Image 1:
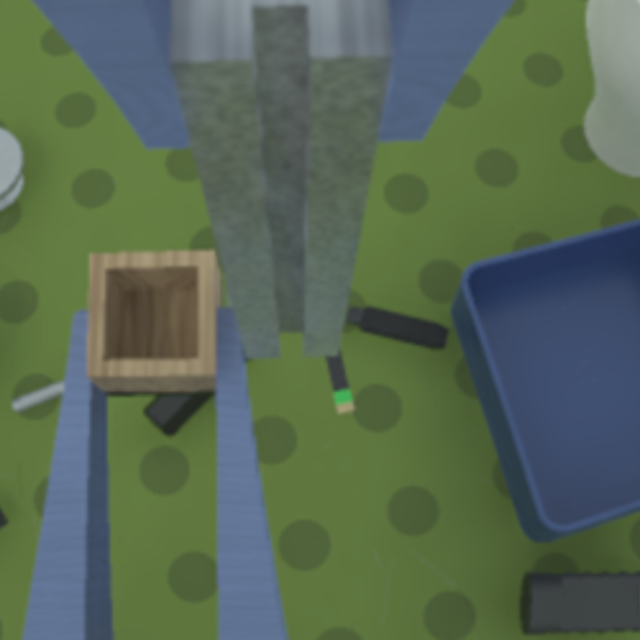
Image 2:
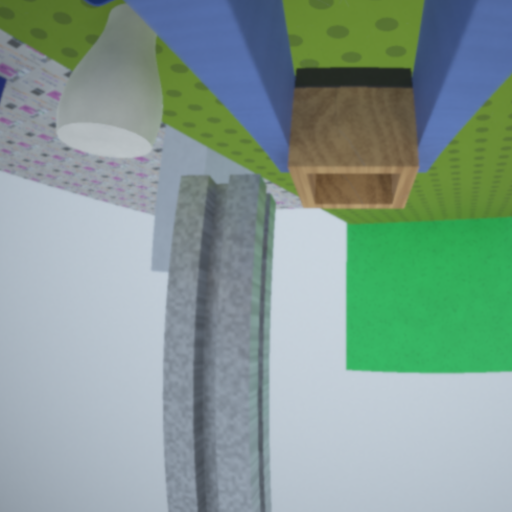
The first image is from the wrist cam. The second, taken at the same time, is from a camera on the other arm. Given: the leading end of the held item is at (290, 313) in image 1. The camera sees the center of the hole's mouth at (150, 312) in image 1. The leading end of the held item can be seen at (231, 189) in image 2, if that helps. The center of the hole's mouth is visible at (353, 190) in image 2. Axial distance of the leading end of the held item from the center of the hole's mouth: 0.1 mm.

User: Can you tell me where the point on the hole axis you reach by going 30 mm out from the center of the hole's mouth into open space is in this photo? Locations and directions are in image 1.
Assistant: (128, 275)

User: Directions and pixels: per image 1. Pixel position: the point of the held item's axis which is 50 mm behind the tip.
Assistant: (288, 242)

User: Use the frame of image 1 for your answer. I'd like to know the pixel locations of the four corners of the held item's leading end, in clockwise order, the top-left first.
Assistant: (244, 271), (333, 268), (337, 355), (246, 358)

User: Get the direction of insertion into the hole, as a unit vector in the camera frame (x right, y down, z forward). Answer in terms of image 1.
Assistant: [0.02, 0.34, 0.94]

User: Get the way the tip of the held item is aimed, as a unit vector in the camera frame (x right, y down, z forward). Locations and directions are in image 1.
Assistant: [0.02, 0.34, 0.94]

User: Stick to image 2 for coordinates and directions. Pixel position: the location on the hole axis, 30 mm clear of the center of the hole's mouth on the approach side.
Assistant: (353, 311)

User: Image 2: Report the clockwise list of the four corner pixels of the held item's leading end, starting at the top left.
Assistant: (181, 175), (260, 174), (276, 202), (208, 202)

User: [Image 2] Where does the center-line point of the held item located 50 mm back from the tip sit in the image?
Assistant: (219, 391)

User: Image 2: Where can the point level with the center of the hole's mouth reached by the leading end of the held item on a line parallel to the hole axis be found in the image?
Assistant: (231, 189)

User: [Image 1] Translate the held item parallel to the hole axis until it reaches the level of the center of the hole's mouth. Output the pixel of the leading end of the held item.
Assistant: (290, 313)

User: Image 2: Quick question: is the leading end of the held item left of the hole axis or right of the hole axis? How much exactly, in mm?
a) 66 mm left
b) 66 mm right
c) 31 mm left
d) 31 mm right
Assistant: c

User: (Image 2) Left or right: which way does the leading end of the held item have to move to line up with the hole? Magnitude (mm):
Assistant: right, 31 mm

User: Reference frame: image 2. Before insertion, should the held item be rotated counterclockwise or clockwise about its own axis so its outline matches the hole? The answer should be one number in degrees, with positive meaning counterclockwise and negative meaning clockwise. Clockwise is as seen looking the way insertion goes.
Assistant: 0

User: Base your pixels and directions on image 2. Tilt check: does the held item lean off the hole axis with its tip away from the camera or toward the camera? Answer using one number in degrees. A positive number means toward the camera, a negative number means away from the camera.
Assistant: 0

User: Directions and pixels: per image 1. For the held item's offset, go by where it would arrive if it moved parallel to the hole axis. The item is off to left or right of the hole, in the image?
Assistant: Right

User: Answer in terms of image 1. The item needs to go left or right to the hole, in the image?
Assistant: Left
